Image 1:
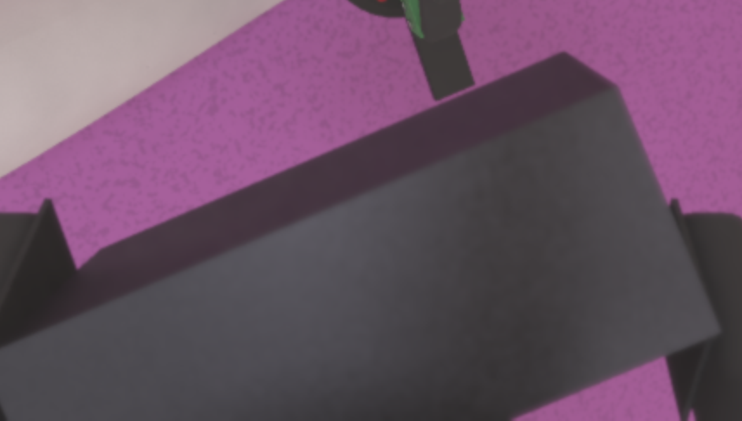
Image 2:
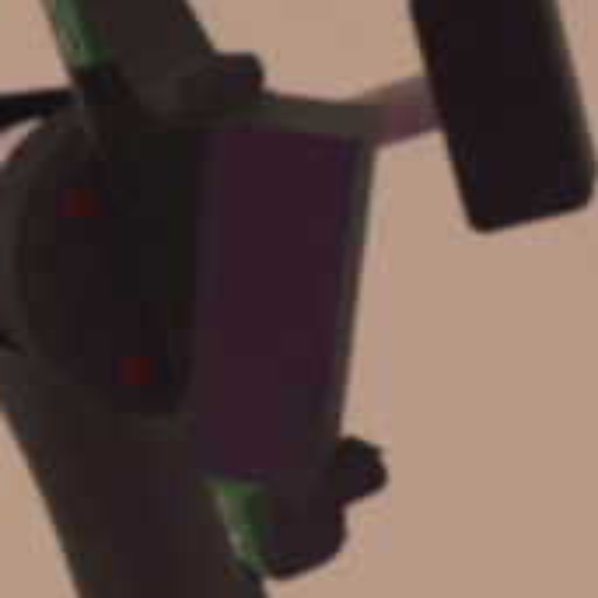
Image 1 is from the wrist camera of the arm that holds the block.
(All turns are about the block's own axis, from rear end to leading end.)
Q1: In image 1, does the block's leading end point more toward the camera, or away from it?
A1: away

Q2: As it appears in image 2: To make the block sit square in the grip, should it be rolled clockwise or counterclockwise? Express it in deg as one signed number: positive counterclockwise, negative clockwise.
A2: 23

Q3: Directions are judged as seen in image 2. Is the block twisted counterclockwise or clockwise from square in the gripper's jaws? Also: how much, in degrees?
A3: 23° clockwise
